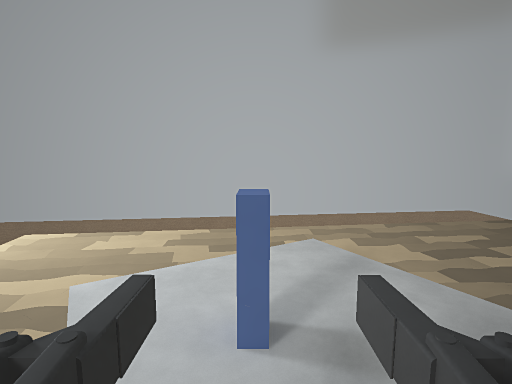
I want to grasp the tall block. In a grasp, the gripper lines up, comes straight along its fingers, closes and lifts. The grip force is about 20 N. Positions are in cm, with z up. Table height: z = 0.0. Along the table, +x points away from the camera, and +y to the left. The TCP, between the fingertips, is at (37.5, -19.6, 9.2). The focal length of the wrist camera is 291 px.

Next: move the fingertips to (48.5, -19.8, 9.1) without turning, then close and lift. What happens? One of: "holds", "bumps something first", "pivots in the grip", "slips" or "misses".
holds

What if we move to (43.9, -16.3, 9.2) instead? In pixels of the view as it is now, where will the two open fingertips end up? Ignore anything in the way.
(138, 247) and (269, 247)

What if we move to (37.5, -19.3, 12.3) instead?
(146, 223) and (354, 223)

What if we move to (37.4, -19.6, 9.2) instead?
(154, 299) and (357, 299)

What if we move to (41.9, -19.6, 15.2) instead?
(179, 151) and (333, 151)
